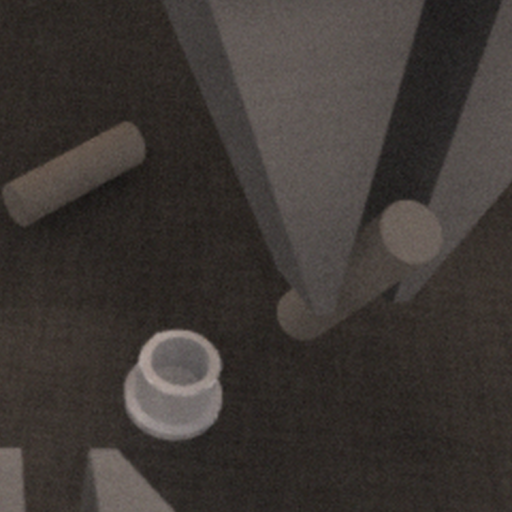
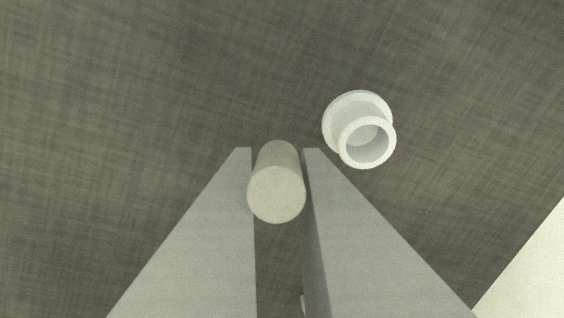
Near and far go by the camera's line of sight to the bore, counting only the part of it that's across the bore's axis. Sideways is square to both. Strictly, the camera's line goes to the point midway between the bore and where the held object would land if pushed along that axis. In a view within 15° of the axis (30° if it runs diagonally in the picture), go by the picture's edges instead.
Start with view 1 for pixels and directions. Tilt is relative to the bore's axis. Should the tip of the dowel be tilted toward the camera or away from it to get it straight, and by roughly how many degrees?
Toward the camera, 14°
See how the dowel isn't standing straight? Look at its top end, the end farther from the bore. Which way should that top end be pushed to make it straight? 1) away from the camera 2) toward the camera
1
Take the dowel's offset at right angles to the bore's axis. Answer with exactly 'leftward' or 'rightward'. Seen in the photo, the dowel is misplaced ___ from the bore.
rightward
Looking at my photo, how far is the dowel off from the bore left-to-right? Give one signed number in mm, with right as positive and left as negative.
+17.7 mm
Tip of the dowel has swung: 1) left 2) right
1
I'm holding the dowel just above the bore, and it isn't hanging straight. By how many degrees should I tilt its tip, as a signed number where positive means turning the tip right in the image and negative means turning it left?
15°
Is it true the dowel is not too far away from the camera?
No
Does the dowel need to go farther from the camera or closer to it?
Closer to the camera, by 13.3 mm.
